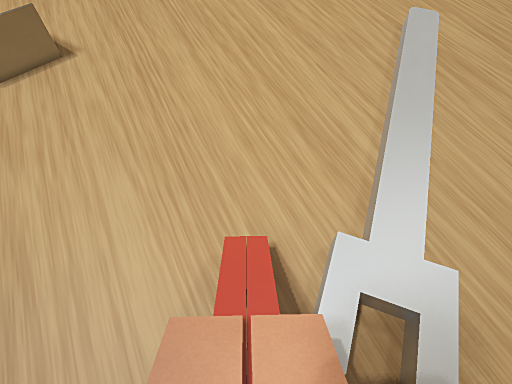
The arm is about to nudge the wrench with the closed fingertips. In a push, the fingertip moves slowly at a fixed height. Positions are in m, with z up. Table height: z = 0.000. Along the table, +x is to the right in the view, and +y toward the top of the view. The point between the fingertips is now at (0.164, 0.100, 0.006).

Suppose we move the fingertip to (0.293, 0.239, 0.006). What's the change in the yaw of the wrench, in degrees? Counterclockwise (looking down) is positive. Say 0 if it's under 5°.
-7

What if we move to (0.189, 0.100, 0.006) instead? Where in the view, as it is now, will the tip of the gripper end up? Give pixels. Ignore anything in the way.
(298, 249)

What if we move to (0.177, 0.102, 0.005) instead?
(273, 246)
